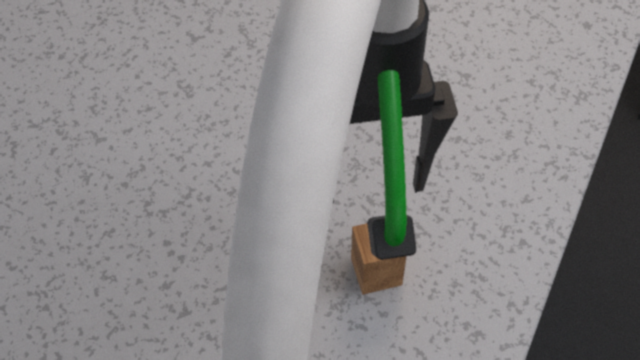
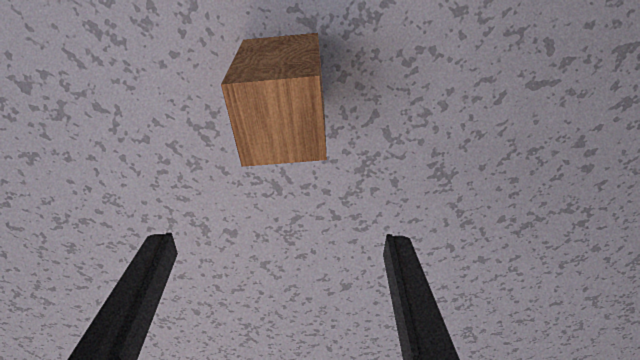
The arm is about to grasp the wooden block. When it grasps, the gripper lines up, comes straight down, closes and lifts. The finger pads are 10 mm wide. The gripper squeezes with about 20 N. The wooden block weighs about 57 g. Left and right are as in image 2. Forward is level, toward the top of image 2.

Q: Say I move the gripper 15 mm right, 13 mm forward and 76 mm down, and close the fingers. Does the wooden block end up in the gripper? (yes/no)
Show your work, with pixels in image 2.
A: Open fingertips: (247, 105) and (394, 107)
Their height above the table: 41 mm
Way in: a finger hits the wooden block at (241, 134).
Answer: no
